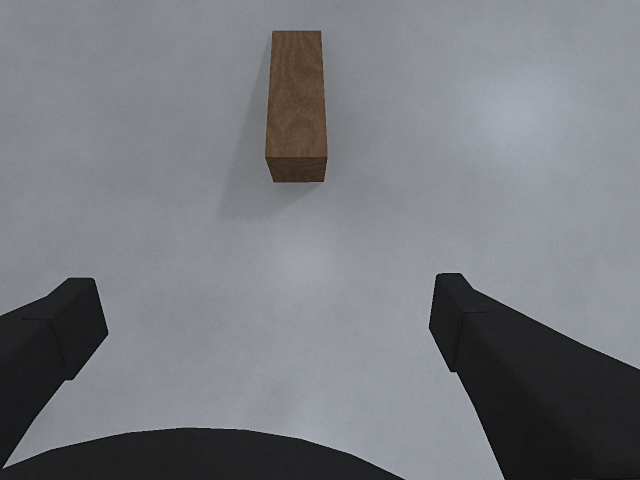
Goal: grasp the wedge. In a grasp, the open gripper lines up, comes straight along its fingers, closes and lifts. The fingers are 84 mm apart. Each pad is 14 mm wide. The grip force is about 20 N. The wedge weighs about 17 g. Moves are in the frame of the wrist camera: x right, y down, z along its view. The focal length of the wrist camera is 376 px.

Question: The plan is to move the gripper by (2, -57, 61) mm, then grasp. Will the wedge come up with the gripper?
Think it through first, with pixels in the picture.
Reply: Open fingertips: (192, 142) and (393, 142)
Their height above the table: 10 mm
Way in: clear.
The fingers overlap it by 27 mm from their tips.
Width at the pads: 21 mm
Once gripped, the pads press on it head-on.
Weight: about 17 g
Center of mass: (297, 116)
The pads can hold that.
Answer: Yes.

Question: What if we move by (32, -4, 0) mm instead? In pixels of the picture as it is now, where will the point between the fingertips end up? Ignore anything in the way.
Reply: (392, 287)

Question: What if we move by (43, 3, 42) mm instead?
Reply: (401, 292)
